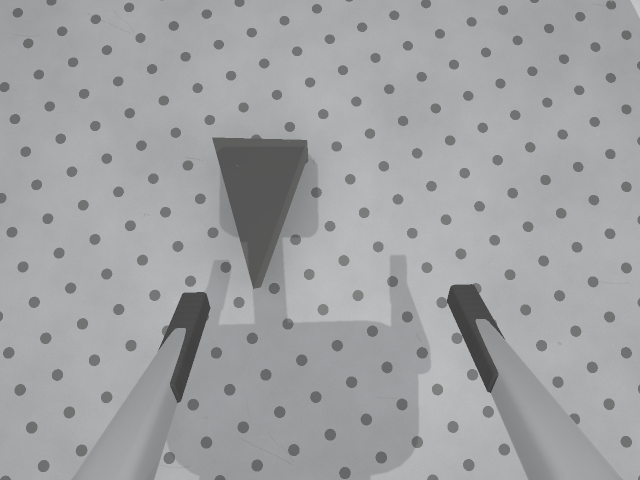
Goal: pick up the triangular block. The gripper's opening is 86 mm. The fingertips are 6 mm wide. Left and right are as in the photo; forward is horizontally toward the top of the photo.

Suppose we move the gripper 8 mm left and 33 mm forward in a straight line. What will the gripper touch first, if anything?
Nothing
